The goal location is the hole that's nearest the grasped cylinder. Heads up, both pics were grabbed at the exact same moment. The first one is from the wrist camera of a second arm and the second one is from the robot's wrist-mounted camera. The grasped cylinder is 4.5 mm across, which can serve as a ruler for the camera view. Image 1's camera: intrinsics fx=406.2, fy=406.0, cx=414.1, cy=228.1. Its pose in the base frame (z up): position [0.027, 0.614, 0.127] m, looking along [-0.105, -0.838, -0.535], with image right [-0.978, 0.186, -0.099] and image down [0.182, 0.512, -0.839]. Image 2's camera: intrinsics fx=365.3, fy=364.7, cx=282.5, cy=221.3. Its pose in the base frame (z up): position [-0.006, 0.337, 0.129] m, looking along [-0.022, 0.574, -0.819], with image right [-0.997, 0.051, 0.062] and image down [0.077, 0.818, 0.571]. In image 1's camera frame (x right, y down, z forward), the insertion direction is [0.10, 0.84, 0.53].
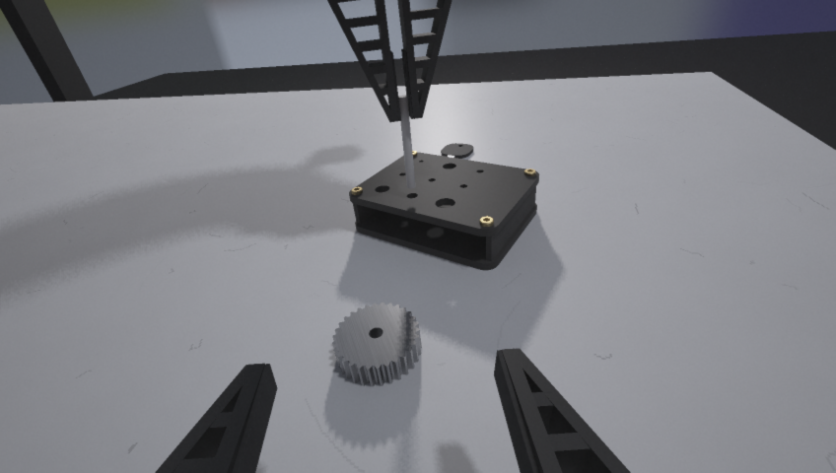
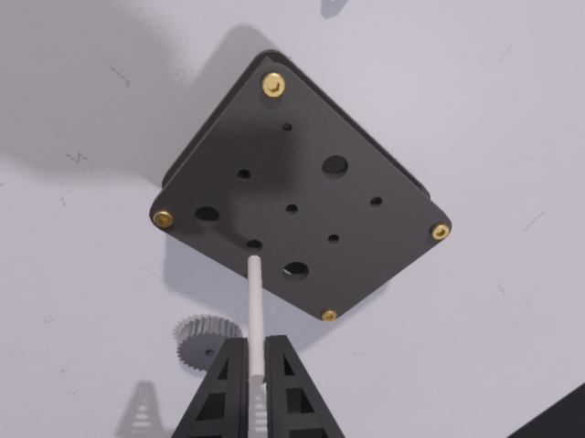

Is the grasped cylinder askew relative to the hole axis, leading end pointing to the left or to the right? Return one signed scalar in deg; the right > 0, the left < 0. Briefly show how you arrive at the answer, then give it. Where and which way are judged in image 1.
Leading end at (411, 186)
30 mm back along its center line: (406, 131)
If it were straight, that would be at (405, 132)
The difference has a component of 1.1 px to the right
At about 2.03 px/mm, that's 1.1 / 2.03 = 0.5 mm
Its rear end leans asin(0.5 / 30) = 1° that way, so its leading end points to the left
=> -1

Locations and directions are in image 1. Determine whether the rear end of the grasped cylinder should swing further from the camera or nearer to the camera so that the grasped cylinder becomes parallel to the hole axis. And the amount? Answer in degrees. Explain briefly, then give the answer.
Leading end at (411, 186)
30 mm back along its center line: (406, 131)
If it were straight, that would be at (405, 132)
The difference has a component of 0.8 px further from the camera
At about 0.68 px/mm, that's 0.8 / 0.68 = 1.2 mm
Its rear end leans asin(1.2 / 30) = 2° that way, so its leading end points nearer to the camera
=> Nearer, 2°

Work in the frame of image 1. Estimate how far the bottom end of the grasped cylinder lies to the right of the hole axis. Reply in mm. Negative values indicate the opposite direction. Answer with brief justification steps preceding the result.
Leading end at (411, 186), hole at (412, 195)
Gap along the axis ≈ 6.1 mm
Pushed straight in, it lands at (412, 196)
Its miss has a component of 0.1 px to the right
Scale that way ≈ 1.85 px/mm
Offset = 0.1 / 1.85 = 0.1 mm
=> 0.1

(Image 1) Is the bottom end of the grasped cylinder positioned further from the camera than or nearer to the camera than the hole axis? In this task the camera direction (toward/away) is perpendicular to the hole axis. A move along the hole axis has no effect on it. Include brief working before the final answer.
Image 1: leading end at (411, 186), hole at (412, 195)
Image 2: leading end at (254, 260), hole at (254, 246)
Let g be the gap along the axis, d the offset away from image 1's camera, and s the offset to the right in image 1
s ≈ 0.1 mm
In image 1 it looks 4.7 mm out along the axis: 0.89 g + 0.46 d = 4.7
In image 2 it looks 5.0 mm out along the axis: 0.62 g - 0.78 d + 0.02 s = 5.0
Solving: g = 6.1 mm, d = -1.6 mm
=> Nearer
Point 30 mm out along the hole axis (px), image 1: (406, 142)
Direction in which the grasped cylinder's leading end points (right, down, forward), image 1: [0.08, 0.86, 0.50]
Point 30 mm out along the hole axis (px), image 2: (254, 309)
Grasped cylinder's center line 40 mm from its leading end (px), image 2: (256, 356)
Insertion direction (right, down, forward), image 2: [-0.06, -0.57, 0.82]
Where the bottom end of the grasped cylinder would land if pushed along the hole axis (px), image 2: (254, 249)

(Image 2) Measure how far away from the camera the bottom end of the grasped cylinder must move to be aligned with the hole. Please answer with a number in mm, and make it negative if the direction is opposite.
-1.5

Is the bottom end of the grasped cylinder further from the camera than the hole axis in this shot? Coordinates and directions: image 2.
Yes

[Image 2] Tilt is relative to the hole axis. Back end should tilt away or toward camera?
away

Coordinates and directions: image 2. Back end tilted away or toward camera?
toward
